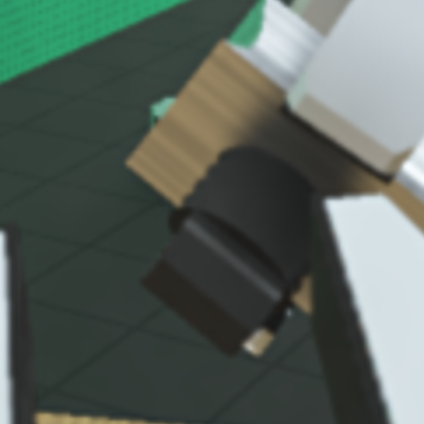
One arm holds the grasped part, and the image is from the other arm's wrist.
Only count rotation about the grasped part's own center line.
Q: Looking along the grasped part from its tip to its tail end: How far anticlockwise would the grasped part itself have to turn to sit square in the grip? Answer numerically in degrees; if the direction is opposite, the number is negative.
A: +5
